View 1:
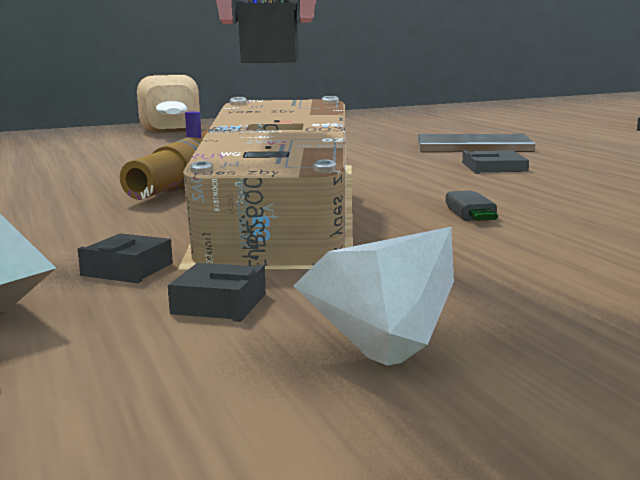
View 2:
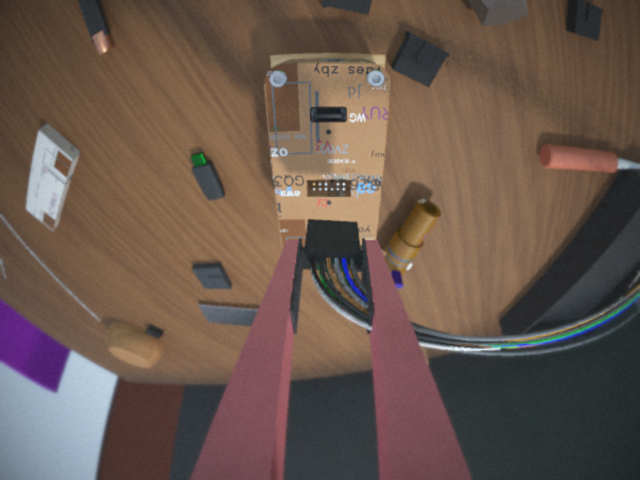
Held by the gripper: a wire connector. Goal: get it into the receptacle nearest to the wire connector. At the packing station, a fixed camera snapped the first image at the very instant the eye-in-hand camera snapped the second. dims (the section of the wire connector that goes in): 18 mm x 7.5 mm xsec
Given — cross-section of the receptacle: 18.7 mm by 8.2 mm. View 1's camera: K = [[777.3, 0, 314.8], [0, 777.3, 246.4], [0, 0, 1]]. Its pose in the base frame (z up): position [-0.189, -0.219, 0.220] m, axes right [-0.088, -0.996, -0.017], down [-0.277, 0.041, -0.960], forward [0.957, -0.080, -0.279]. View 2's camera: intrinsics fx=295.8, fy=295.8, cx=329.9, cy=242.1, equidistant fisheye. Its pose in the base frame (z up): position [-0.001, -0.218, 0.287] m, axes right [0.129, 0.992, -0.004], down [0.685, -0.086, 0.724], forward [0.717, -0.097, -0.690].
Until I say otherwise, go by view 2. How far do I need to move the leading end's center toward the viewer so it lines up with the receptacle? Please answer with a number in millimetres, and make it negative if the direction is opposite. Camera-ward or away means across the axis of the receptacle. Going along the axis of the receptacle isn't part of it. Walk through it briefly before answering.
View 2: leading end at (332, 228), receptacle at (328, 188)
View 1: leading end at (269, 60), receptacle at (275, 127)
Let g be the gap along the axis, d the offset away from view 2's camera, and s the offset to the right in view 2
s ≈ 1.3 mm
In view 2 it looks 14.7 mm out along the axis: 0.48 g + 0.88 d - 0.01 s = 14.7
In view 1 it looks 21.6 mm out along the axis: 0.97 g + 0.25 d + 0.03 s = 21.6
Solving: g = 20.8 mm, d = 5.3 mm
So: 5.3
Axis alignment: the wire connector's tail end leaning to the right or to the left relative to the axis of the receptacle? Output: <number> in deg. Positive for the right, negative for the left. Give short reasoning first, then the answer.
Leading end at (332, 228)
10 mm back along its center line: (332, 245)
If it were straight, that would be at (332, 245)
The difference has a component of 0.0 px to the right
At about 2.92 px/mm, that's 0.0 / 2.92 = 0.0 mm
Its tail end leans asin(0.0 / 10) = 0° that way
So: 0
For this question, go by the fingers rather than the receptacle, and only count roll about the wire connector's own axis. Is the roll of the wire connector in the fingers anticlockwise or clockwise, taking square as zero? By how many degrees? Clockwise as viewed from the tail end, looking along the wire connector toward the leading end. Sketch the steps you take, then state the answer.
Across its leading end, its midline runs from (307, 226) to (356, 229)
Square in the fingers, that would run from (307, 228) to (356, 228)
So it's rolled about 4° clockwise
So: Clockwise, 4°
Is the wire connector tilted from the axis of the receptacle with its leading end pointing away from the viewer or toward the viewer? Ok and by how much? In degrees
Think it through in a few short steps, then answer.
If it were straight, the wire connector would be seen about 36° from end-on
It's seen about 36° from end-on
Its tail end leans 36 - 36 = 0°
So: 0°
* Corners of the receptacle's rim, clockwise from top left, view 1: (248, 124), (303, 123), (302, 129), (245, 130)
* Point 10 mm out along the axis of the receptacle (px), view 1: (273, 97)
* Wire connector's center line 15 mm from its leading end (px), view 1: (267, 13)
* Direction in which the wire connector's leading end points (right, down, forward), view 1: [0.02, 0.91, 0.41]
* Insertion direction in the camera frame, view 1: [0.02, 0.92, 0.40]
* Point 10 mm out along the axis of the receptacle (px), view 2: (328, 200)
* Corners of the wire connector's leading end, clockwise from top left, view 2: (307, 218), (357, 221), (355, 237), (307, 235)
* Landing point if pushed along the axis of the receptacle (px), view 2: (332, 199)
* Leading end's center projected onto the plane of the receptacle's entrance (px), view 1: (272, 123)
